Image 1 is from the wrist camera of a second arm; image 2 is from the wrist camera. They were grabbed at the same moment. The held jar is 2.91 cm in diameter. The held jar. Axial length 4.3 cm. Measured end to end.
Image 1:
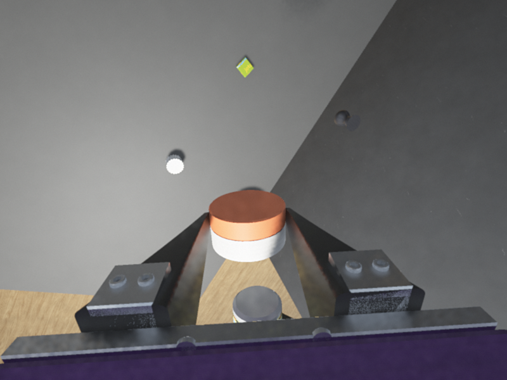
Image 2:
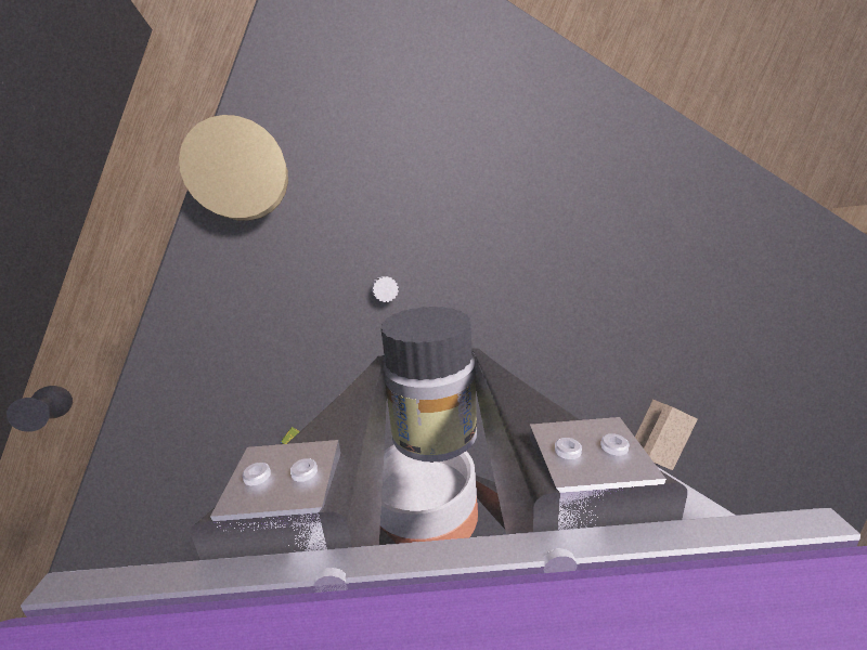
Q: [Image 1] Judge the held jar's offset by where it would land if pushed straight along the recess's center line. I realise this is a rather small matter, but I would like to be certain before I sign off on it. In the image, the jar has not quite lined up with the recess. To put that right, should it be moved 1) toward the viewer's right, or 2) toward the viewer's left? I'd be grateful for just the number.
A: 2

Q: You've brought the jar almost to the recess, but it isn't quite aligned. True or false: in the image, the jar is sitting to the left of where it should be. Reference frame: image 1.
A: False

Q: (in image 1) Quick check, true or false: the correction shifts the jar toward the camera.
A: False

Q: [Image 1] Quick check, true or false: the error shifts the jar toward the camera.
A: True

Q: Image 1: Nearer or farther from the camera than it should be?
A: nearer

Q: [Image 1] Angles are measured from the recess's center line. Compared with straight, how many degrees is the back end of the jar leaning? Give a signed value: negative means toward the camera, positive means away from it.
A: -2°

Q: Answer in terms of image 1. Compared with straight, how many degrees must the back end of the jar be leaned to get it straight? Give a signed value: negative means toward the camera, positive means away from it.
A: +2°

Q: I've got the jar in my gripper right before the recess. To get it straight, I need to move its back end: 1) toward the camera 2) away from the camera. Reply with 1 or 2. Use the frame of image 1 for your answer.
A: 2
